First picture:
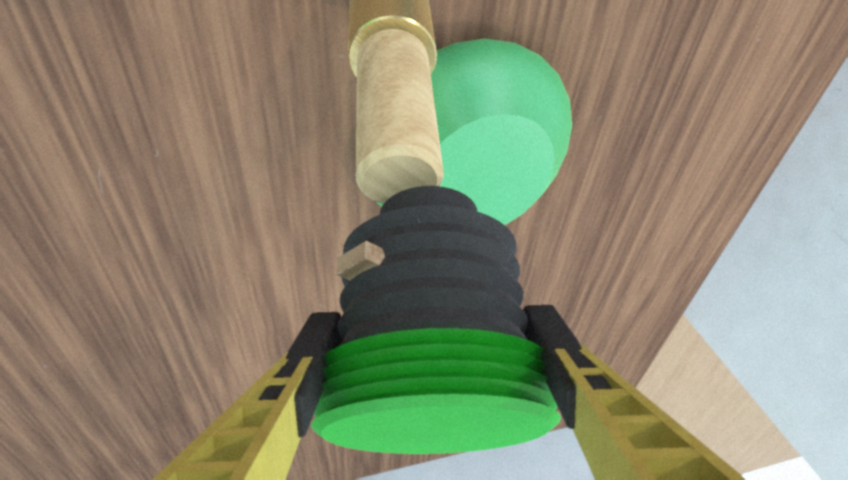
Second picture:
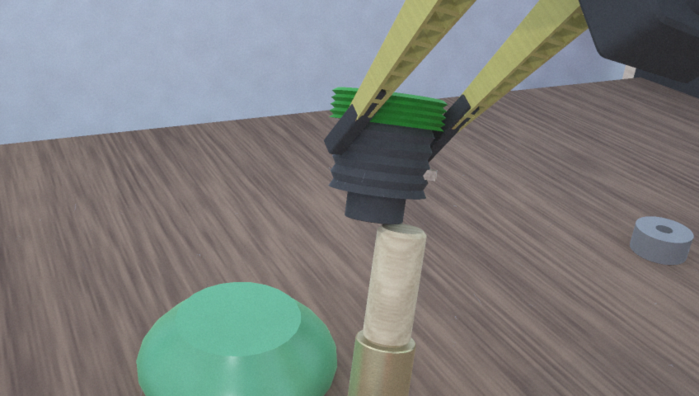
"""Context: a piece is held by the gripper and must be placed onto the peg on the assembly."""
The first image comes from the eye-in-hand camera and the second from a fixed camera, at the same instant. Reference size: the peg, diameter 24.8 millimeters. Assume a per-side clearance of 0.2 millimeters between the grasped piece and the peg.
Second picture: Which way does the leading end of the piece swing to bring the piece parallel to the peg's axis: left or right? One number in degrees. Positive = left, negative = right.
+1

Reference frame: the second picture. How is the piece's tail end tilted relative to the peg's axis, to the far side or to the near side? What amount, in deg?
5° to the far side

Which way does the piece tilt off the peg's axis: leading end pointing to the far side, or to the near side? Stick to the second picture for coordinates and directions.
Near side

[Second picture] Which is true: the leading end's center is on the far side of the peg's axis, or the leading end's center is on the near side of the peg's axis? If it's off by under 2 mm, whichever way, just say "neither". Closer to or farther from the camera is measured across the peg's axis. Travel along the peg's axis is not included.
Far side

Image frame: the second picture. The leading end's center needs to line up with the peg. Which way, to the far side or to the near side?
Near side
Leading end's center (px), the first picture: (428, 215)
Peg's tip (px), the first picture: (400, 182)
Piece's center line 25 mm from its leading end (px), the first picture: (431, 290)
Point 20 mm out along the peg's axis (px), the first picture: (403, 239)
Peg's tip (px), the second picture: (402, 228)
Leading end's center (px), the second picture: (373, 219)
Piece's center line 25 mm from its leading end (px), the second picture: (380, 169)
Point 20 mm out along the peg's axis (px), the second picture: (408, 189)
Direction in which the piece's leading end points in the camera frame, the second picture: [-0.13, 0.99, 0.11]
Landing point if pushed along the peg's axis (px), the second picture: (373, 221)
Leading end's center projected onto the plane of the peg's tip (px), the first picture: (428, 212)

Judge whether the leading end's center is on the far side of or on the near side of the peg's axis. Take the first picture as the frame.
Far side
